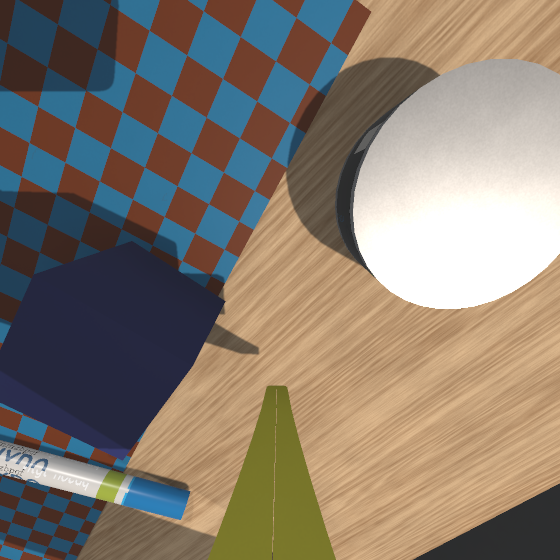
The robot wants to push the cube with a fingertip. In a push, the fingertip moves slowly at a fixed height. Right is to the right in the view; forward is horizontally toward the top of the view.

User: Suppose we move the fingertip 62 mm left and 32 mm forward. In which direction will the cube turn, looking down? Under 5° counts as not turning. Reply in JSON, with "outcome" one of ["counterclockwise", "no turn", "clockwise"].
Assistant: {"outcome": "no turn"}

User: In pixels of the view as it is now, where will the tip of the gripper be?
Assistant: (150, 335)

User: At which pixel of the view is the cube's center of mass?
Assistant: (127, 338)

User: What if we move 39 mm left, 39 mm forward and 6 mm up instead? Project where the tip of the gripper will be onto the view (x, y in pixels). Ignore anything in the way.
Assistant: (191, 328)
